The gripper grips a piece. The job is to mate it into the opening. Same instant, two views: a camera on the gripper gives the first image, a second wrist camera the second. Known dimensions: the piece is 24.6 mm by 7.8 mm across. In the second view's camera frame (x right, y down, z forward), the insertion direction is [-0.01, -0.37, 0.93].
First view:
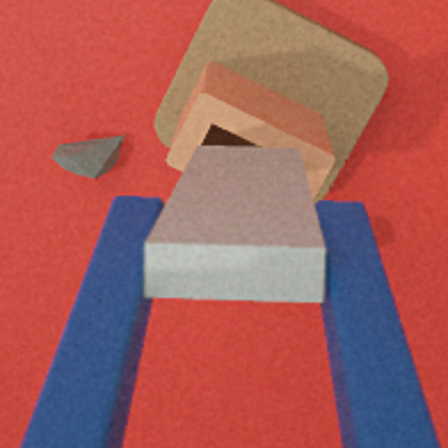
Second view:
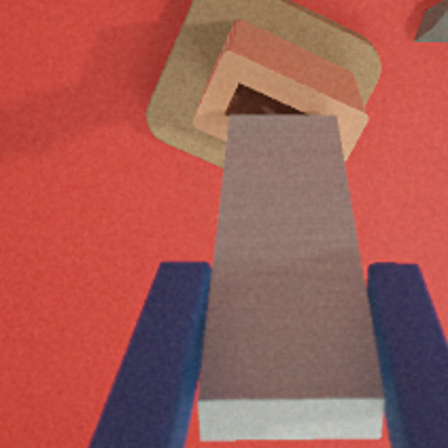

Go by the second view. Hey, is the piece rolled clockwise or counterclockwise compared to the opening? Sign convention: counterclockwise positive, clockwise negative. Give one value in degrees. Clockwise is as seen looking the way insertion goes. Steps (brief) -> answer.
Across its tip, its midline runs from [229, 129] to [335, 129]
Matched to the opening, that would run from [234, 109] to [330, 149]
So it's rolled about 25° counterclockwise
Final answer: 25

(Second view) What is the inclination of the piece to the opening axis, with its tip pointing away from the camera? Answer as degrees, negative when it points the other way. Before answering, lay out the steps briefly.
Tip at [283, 129]
50 mm back along its center line: [286, 263]
If it were straight, that would be at [281, 226]
The difference has a component of 38.0 px away from the camera
At about 5.16 px/mm, that's 38.0 / 5.16 = 7.4 mm
Its rear end leans asin(7.4 / 50) = 9° that way, so its tip points towards the camera
Final answer: -9

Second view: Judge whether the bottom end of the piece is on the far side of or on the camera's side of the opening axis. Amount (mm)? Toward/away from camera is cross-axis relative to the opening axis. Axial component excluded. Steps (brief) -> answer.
The second view: tip at [283, 129], opening at [280, 120]
The first view: tip at [248, 162], opening at [250, 160]
Let g be the gap along the axis, d the offset away from the second view's camera, and s the offset to the right in the second view
s ≈ 0.6 mm
In the second view it looks 2.1 mm out along the axis: 0.32 g + 0.95 d - 0.01 s = 2.1
In the first view it looks 0.6 mm out along the axis: 0.32 g - 0.95 d - 0.03 s = 0.6
Solving: g = 4.3 mm, d = 0.8 mm
Final answer: Far side, 0.8 mm

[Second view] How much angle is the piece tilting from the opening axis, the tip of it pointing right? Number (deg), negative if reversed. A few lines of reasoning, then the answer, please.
Tip at [283, 129]
50 mm back along its center line: [286, 263]
If it were straight, that would be at [281, 226]
The difference has a component of 6.0 px right
At about 5.85 px/mm, that's 6.0 / 5.85 = 1.0 mm
Its rear end leans asin(1.0 / 50) = 1° that way, so its tip points left
Final answer: -1

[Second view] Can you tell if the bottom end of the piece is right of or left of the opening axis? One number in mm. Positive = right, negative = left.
0.6

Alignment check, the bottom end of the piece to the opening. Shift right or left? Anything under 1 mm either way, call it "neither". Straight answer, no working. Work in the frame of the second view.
neither
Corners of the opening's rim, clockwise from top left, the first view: [212, 123], [304, 167], [288, 196], [196, 153]
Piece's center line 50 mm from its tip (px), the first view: [241, 213]
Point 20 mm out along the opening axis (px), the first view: [250, 189]
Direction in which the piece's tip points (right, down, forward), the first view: [0.00, -0.14, 0.99]
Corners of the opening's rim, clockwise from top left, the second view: [238, 82], [336, 127], [320, 157], [223, 114]
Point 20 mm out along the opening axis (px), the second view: [279, 150]
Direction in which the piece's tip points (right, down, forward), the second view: [-0.03, -0.50, 0.87]
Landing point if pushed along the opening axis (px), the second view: [283, 124]
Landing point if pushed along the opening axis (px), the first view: [248, 157]
